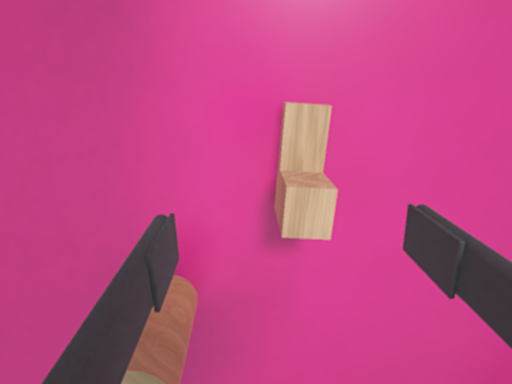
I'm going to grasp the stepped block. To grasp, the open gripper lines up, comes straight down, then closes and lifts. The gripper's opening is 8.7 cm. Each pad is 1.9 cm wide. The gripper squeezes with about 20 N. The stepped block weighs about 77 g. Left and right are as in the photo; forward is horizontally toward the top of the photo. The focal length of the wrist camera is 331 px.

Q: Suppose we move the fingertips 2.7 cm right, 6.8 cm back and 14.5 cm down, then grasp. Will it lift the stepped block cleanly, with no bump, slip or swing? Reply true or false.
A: false
